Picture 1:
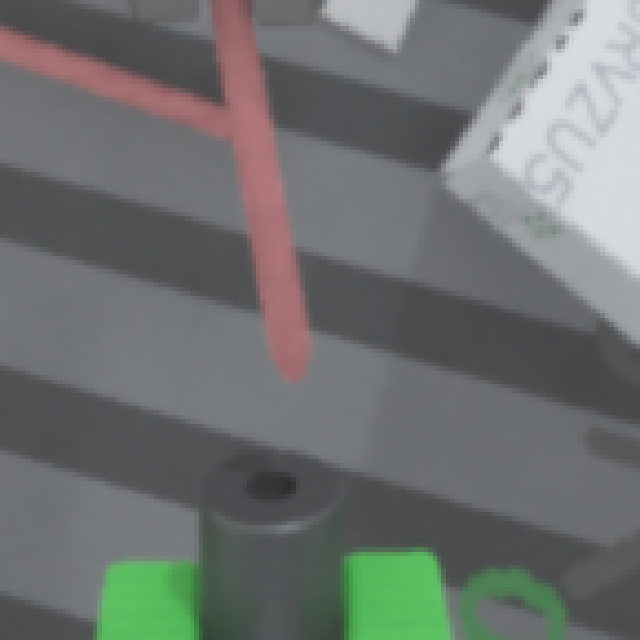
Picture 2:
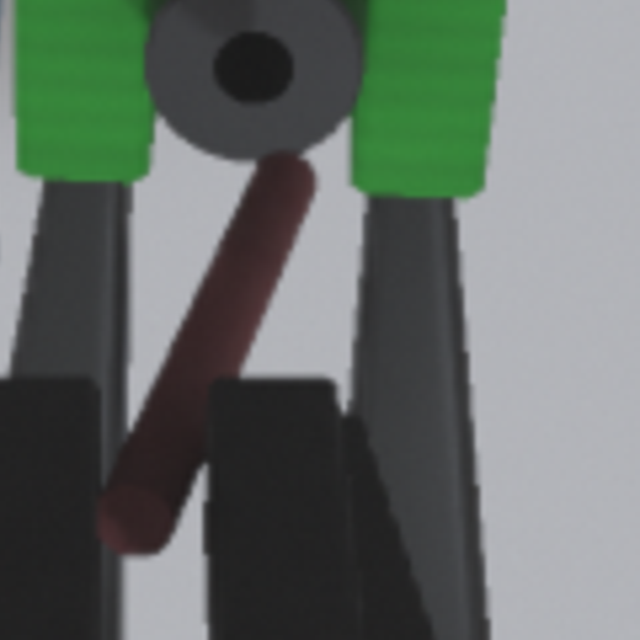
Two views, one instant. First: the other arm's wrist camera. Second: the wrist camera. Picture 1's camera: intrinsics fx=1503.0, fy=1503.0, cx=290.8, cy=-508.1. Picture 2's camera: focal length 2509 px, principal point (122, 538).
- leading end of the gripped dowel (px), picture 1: (295, 377)
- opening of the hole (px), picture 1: (270, 485)
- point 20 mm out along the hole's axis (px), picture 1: (266, 280)
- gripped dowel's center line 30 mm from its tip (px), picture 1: (241, 72)
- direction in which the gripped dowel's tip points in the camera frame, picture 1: [0.19, 0.97, -0.18]
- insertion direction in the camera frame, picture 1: [0.02, 0.99, -0.10]
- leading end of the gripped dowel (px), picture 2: (292, 165)
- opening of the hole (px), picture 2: (253, 68)
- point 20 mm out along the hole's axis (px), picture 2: (244, 222)
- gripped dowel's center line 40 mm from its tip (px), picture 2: (150, 483)
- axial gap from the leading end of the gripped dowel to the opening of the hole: 10.9 mm
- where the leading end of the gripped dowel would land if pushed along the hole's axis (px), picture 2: (294, 84)
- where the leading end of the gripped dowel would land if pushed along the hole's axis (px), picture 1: (298, 490)

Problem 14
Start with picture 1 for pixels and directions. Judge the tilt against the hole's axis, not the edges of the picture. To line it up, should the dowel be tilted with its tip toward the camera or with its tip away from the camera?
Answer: Tilt it 5° with its tip away from the camera.

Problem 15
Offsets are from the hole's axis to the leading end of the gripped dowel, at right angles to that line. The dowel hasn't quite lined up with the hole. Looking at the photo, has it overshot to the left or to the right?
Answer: It has overshot to the right.

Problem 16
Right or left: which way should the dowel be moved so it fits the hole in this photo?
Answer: left

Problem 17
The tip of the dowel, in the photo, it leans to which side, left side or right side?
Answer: right

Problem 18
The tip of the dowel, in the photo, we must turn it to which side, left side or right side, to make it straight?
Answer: left

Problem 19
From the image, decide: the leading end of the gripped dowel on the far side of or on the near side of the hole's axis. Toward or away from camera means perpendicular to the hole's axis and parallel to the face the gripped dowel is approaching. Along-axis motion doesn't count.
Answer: near side

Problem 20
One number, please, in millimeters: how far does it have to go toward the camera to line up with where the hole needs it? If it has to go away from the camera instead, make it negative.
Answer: -1.0 mm

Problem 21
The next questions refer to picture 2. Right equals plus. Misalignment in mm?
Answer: 2.8 mm

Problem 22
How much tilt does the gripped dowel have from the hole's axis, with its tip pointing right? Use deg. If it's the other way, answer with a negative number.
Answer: 10

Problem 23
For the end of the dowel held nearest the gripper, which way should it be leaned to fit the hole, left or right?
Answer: right
